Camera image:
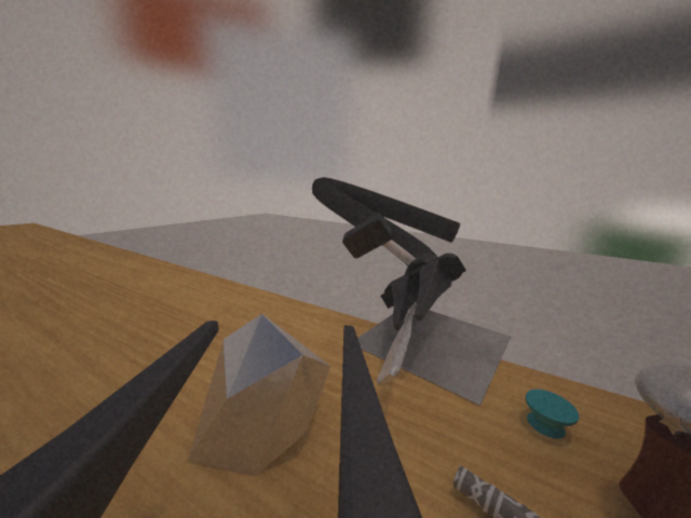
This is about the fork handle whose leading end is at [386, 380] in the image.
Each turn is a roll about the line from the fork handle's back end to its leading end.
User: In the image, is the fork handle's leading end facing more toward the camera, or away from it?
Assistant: toward
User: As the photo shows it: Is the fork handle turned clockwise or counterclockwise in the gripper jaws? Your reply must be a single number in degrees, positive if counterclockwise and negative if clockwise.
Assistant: 16.8
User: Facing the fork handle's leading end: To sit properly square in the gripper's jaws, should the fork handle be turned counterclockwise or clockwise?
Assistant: clockwise
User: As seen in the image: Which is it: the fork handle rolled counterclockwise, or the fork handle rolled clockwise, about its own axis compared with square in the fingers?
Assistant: counterclockwise
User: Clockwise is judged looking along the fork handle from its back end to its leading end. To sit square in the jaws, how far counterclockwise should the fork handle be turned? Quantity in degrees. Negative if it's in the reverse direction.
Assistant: 16.8
